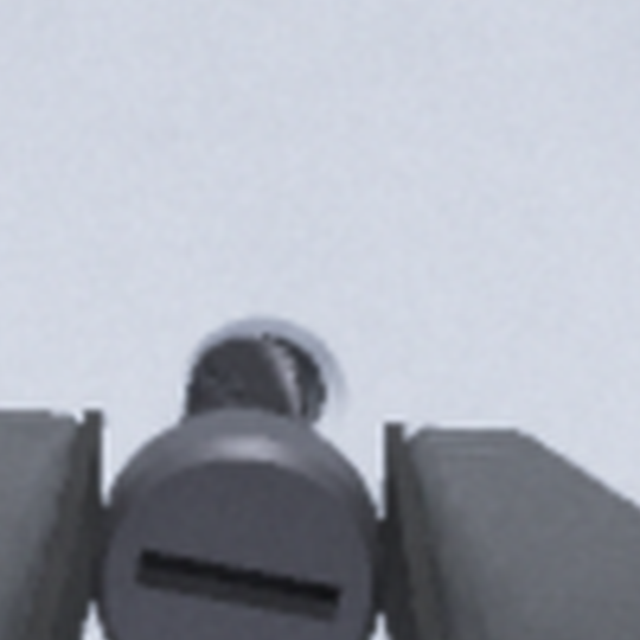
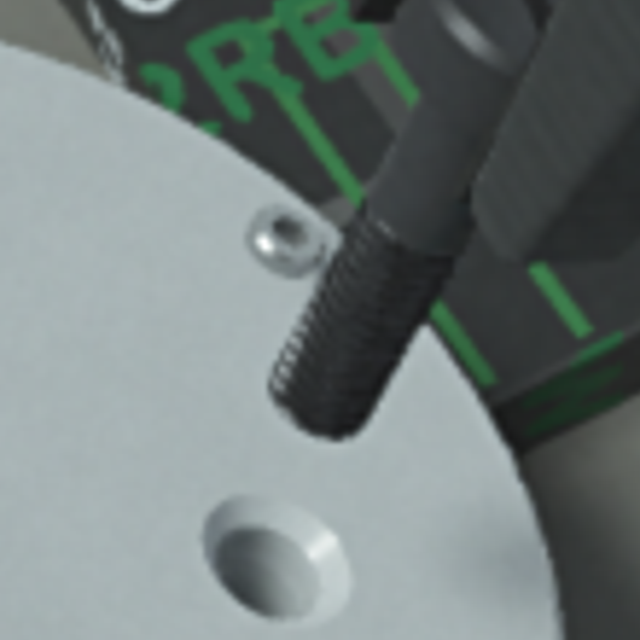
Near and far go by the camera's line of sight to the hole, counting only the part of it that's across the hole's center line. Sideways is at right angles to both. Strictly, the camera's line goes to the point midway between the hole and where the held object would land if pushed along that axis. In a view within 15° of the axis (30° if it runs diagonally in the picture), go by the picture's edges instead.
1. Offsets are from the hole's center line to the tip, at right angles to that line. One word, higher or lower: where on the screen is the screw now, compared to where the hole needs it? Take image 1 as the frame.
higher
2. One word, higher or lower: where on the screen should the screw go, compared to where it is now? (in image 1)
lower
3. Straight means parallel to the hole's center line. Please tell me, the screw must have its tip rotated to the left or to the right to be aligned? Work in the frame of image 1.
To the right.
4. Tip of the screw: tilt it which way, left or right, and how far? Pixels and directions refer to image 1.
4.2° to the right
